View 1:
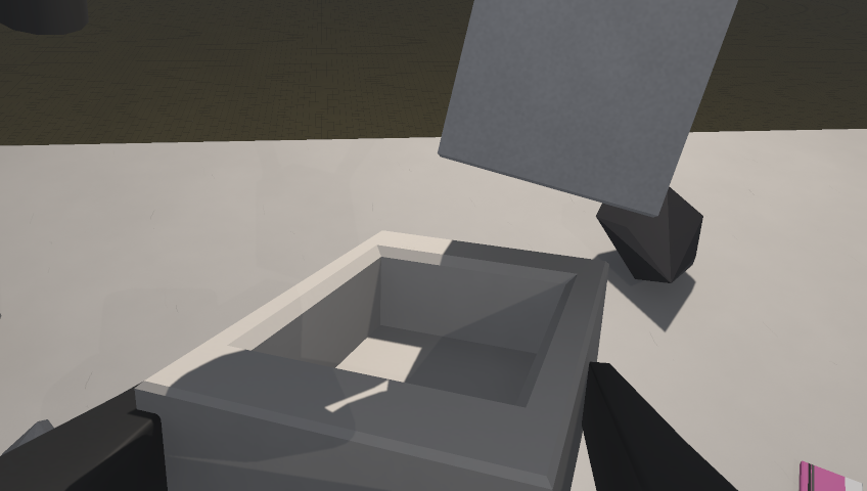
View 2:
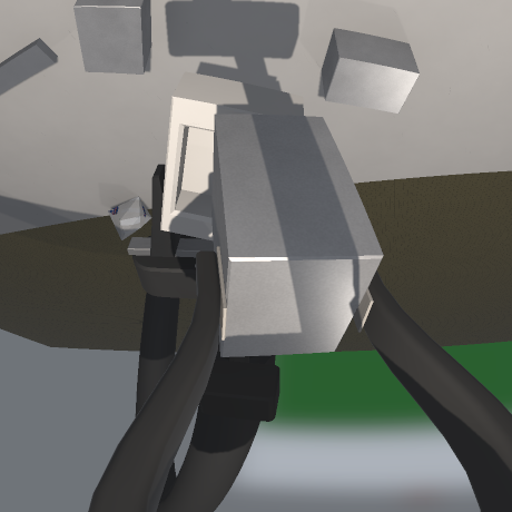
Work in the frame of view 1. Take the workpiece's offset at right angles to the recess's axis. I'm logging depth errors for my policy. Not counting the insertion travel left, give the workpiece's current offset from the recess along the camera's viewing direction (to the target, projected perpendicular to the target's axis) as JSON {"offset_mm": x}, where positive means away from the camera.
{"offset_mm": 26.2}

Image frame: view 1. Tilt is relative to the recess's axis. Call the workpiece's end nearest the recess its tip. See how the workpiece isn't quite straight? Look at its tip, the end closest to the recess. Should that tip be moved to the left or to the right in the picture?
Right

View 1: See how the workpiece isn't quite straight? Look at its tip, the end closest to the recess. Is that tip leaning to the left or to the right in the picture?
Left

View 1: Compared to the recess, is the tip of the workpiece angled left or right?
Left.

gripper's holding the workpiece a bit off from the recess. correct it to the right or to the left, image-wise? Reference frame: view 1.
to the left

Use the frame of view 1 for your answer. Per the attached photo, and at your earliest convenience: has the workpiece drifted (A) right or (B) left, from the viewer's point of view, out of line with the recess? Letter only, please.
A

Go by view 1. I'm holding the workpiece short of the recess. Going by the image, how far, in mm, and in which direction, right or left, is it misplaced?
21.3 mm, right
